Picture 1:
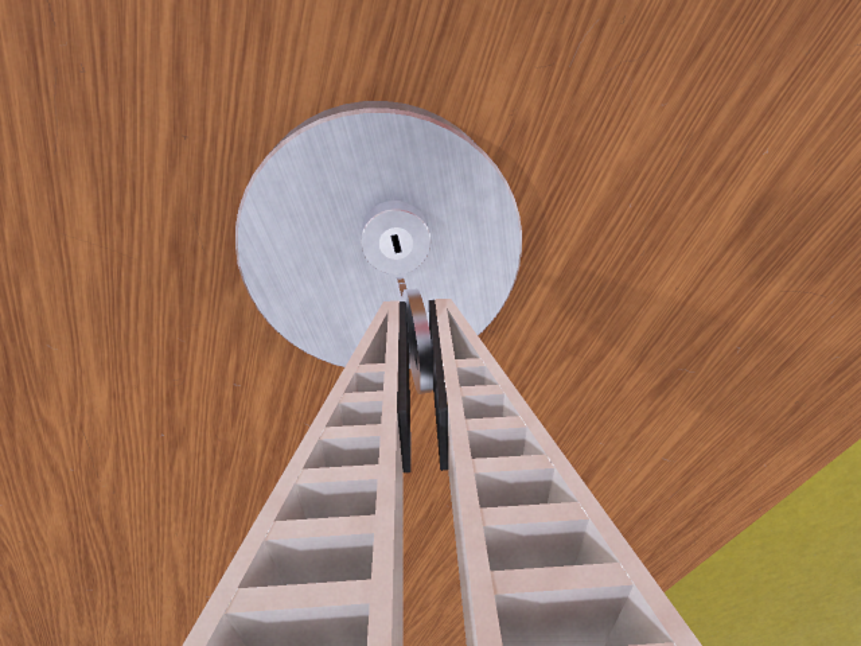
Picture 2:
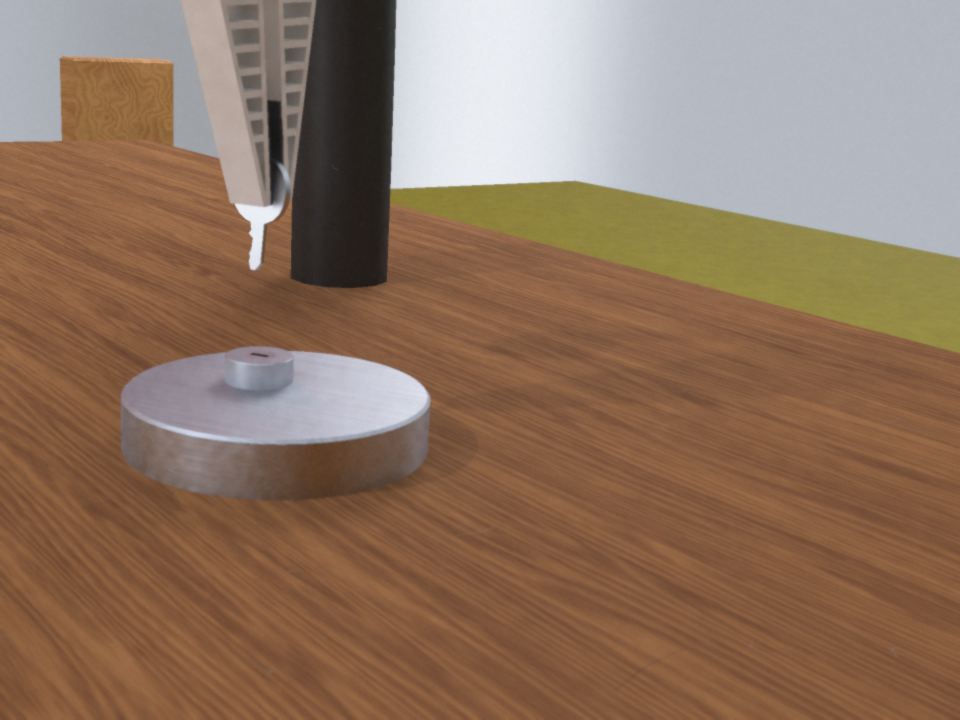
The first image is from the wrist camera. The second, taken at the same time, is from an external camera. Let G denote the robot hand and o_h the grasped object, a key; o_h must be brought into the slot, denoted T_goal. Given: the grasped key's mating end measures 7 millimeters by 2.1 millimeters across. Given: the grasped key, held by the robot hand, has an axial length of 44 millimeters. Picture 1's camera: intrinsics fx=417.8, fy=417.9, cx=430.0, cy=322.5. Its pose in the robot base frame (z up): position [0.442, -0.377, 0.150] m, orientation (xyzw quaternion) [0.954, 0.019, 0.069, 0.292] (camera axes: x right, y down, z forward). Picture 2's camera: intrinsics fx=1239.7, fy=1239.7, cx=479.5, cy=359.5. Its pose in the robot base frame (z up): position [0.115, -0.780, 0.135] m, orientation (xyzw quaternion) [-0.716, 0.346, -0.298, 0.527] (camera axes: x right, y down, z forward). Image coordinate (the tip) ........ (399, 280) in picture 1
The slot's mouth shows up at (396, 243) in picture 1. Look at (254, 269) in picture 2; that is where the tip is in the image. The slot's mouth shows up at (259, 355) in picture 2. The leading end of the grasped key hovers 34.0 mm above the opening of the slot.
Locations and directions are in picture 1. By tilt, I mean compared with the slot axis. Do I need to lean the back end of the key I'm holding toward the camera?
Yes.
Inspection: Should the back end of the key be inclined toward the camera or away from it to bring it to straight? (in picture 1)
The back end should be inclined 2° toward the camera.
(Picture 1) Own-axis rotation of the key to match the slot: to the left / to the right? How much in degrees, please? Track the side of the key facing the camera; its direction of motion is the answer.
Left, 10 degrees
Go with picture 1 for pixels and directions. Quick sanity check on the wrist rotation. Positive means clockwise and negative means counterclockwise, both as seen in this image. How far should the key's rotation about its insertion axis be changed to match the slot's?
-10°
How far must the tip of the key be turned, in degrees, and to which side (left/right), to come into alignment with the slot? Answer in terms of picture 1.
5 degrees, right
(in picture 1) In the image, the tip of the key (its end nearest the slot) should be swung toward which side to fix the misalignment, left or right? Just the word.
right
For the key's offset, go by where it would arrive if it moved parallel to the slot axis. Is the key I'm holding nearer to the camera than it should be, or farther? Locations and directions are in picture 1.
It's nearer than it should be.
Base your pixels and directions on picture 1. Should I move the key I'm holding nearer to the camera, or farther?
I should move it farther.
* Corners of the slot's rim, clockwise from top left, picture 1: (390, 235), (397, 233), (402, 252), (395, 253)
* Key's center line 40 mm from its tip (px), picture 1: (424, 364)
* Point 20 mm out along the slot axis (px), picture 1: (399, 267)
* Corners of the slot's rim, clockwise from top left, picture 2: (249, 354), (252, 352), (269, 355), (266, 357)
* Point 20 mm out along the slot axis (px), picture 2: (260, 305)
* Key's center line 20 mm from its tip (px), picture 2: (258, 218)
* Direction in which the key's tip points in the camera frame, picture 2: [-0.13, 0.97, 0.21]
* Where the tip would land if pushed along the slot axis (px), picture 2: (253, 354)
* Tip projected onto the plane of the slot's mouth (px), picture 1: (394, 236)
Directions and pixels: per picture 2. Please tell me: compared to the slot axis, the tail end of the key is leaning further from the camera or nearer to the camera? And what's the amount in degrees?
Further, 3 degrees
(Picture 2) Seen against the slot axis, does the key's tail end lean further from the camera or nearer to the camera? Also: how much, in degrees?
Further, 3 degrees
